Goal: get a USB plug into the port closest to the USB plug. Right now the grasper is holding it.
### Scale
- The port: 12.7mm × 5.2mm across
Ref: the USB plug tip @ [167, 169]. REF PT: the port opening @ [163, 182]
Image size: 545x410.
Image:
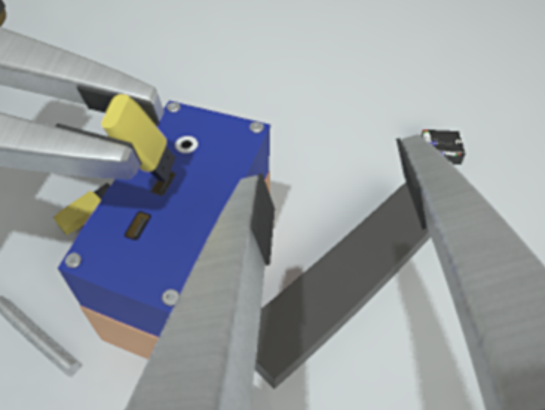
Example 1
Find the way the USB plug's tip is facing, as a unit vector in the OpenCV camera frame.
[0.34, 0.52, 0.79]
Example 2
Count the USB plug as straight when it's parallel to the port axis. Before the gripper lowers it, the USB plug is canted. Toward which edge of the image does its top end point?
Left
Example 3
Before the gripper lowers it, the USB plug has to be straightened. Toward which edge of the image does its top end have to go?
Right
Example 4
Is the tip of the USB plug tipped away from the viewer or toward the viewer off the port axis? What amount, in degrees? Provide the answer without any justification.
Away, 3.2 degrees
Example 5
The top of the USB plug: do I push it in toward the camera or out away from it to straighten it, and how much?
Out away from the camera, 3.2 degrees
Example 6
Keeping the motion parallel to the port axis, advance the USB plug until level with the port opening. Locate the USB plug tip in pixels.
[171, 189]
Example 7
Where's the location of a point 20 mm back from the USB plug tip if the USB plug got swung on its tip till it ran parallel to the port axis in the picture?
[160, 135]
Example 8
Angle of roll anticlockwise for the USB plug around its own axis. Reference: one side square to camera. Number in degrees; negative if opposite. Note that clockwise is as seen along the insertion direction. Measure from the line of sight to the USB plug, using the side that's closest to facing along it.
32.3
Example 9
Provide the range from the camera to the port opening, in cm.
23.1 cm
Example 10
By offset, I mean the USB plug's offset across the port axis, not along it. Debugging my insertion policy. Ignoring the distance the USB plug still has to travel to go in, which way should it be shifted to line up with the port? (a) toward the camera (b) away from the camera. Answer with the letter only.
b
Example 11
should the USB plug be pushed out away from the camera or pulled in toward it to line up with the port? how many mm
pushed out away from the camera, 5.0 mm
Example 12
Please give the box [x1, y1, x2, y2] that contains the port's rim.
[152, 171, 174, 194]
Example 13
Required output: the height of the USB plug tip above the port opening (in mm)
13.8 mm
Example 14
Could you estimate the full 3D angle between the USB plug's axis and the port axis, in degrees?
21.0 degrees
